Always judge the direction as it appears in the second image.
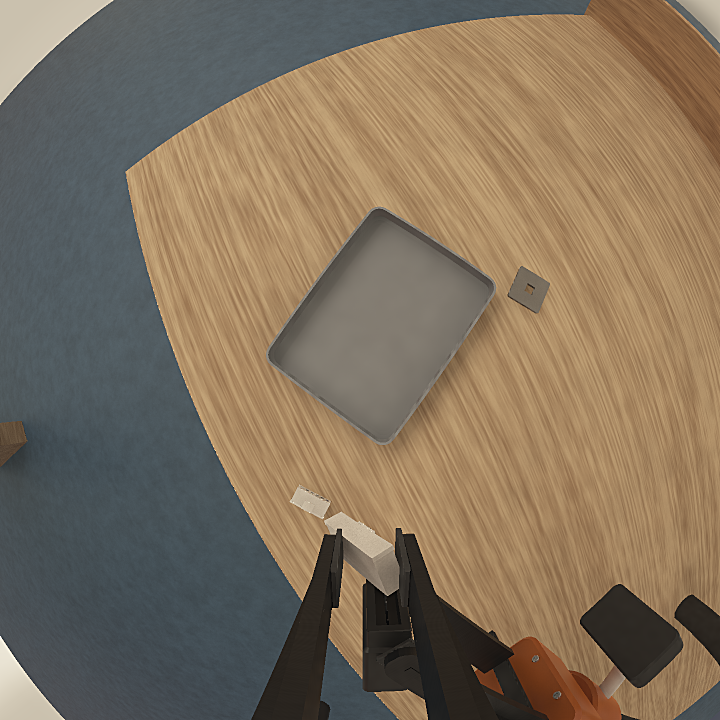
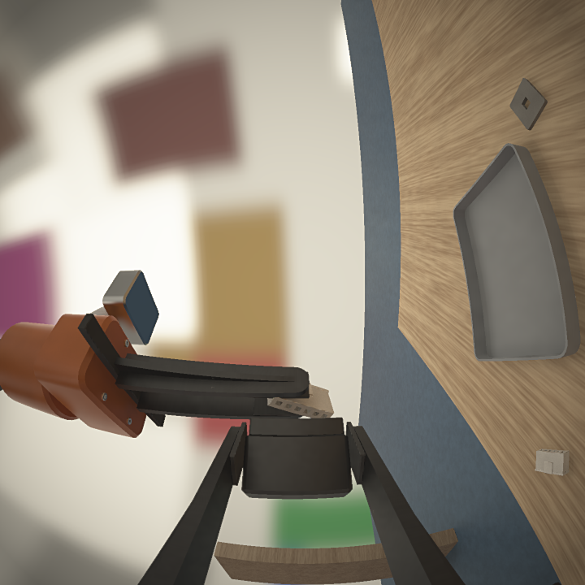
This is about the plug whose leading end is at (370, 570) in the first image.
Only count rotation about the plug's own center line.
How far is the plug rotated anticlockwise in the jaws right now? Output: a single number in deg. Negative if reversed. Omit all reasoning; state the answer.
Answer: -31.1
